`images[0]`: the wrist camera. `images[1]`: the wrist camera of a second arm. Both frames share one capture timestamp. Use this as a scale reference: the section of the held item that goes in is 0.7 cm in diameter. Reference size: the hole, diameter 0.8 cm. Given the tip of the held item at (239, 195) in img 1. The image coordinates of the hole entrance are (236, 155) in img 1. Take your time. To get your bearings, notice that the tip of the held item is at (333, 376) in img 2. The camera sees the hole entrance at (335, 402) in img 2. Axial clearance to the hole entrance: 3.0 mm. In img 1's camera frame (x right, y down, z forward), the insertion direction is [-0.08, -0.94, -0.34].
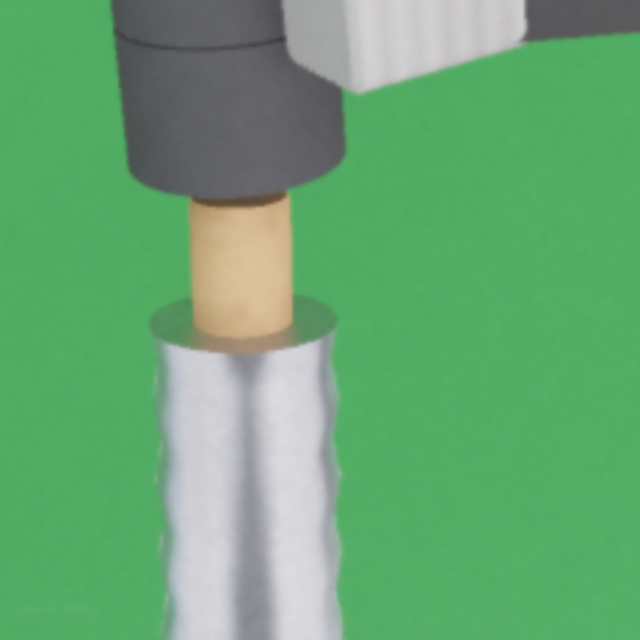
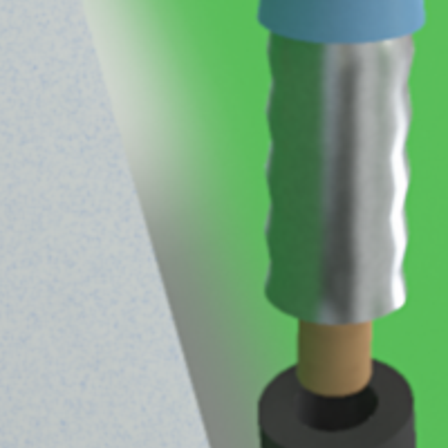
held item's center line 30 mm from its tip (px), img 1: (250, 589)
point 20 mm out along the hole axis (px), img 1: (258, 410)
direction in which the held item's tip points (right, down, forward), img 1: [-0.03, -0.97, -0.22]
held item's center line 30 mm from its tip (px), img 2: (339, 78)
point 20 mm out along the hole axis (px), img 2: (321, 221)
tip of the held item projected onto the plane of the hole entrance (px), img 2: (335, 402)
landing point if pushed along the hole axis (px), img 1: (235, 155)
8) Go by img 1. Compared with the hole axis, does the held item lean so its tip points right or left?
right
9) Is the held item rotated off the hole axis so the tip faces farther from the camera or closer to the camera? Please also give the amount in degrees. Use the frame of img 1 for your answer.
farther, 7°
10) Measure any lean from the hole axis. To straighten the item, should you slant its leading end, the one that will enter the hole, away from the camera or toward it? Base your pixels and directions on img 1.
toward
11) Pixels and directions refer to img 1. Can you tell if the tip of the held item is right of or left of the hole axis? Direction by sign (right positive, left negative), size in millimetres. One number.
-0.1
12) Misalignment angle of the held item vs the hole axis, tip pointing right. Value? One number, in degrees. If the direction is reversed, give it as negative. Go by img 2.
-5
